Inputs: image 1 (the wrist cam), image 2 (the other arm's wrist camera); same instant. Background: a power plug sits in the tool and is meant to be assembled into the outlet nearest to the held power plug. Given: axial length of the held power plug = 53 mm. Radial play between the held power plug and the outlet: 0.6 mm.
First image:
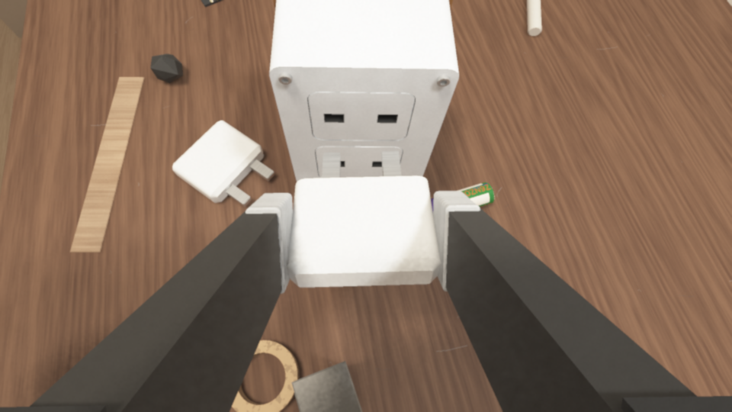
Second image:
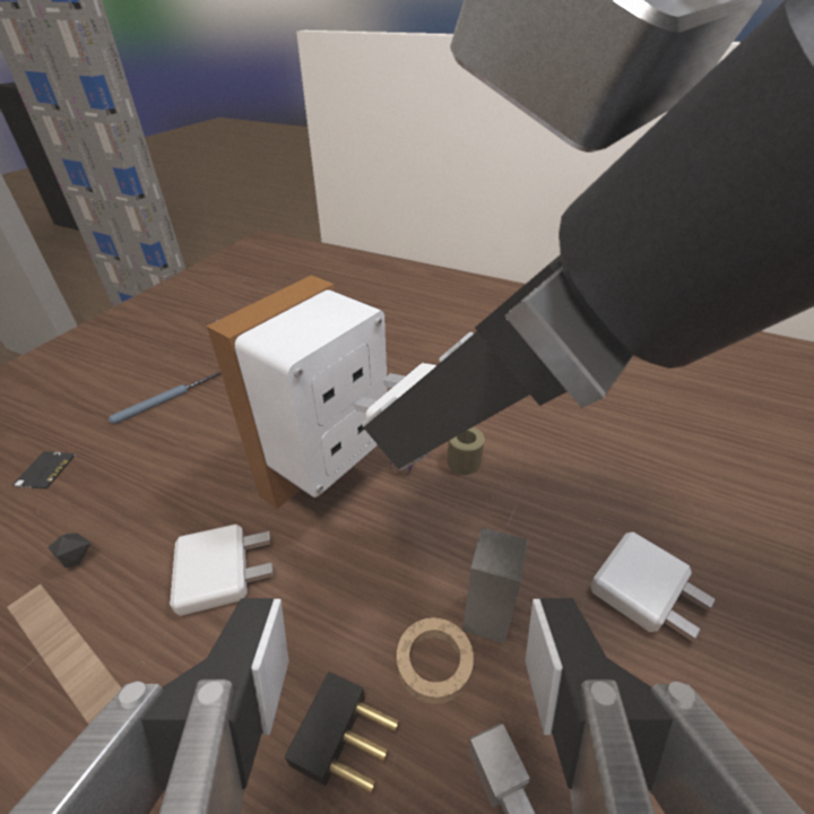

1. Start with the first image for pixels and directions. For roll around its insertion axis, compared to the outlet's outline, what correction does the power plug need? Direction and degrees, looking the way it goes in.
Clockwise 2°
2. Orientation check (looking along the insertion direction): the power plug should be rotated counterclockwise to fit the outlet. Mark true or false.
False
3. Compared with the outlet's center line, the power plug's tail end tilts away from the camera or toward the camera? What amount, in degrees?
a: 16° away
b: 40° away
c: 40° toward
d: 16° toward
d
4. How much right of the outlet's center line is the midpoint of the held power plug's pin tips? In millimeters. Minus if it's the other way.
-0.2
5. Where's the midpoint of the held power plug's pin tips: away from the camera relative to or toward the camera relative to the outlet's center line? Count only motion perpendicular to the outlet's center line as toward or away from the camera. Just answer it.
Toward
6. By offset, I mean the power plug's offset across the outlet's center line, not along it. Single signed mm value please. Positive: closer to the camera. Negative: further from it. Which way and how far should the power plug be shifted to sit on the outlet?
-6.0
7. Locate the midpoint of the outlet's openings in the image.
(360, 118)
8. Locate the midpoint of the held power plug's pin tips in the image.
(361, 154)
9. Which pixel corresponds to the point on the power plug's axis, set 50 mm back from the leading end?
(364, 270)
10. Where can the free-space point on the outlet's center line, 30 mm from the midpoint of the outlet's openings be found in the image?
(361, 183)
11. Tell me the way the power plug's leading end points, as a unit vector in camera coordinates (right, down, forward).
[-0.03, -0.78, 0.63]
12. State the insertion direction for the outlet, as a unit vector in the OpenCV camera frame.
[-0.02, -0.92, 0.39]
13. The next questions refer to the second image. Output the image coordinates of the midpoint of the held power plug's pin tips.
(372, 391)
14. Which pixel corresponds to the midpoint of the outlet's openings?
(343, 384)
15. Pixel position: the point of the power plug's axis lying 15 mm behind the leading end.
(395, 396)
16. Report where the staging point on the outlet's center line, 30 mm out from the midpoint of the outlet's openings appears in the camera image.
(387, 407)
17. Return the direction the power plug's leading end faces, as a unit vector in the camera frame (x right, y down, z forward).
[-0.76, -0.18, 0.63]
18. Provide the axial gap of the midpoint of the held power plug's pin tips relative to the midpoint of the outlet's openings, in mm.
20.8 mm
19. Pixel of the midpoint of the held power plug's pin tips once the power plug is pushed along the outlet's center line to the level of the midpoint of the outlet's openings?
(342, 376)
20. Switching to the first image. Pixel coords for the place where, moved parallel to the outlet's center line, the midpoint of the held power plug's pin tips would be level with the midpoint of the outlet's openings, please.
(360, 109)
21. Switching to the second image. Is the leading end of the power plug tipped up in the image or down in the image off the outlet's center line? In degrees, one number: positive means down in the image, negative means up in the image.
10
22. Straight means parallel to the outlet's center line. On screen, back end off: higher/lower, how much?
Higher, 10°
